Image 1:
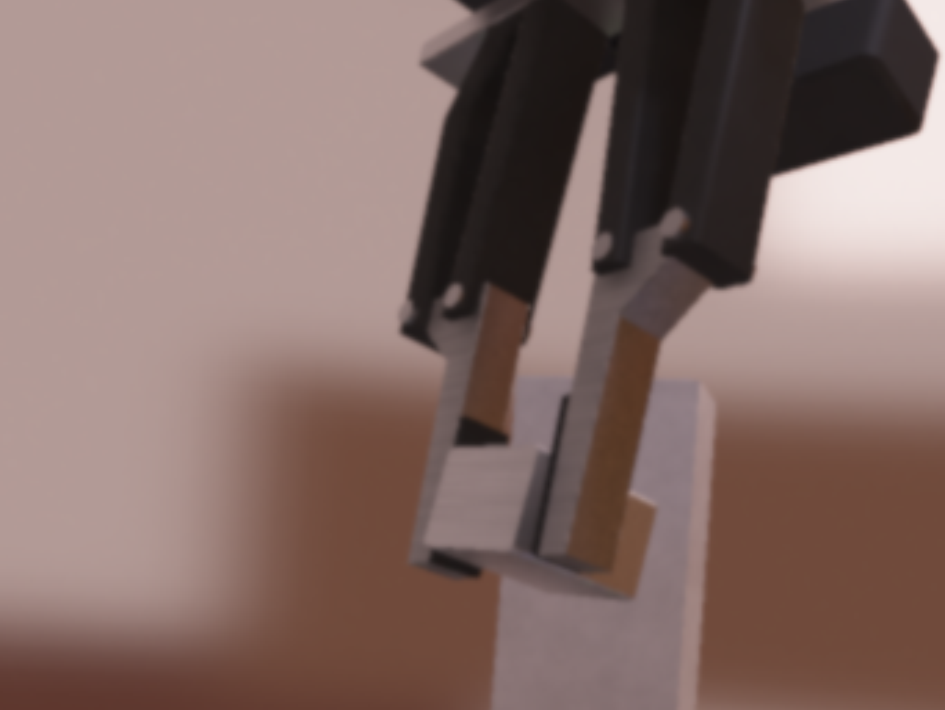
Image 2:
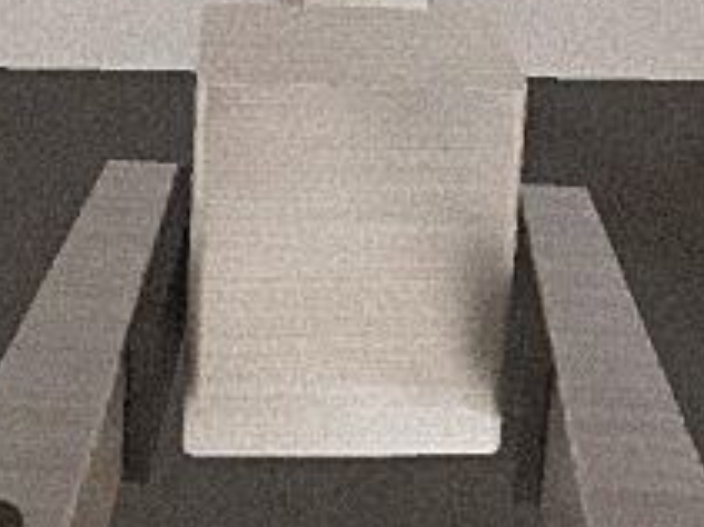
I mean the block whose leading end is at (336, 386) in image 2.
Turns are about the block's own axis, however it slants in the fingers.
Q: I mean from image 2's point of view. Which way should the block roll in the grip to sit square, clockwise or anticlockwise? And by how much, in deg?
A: 4.9 degrees clockwise
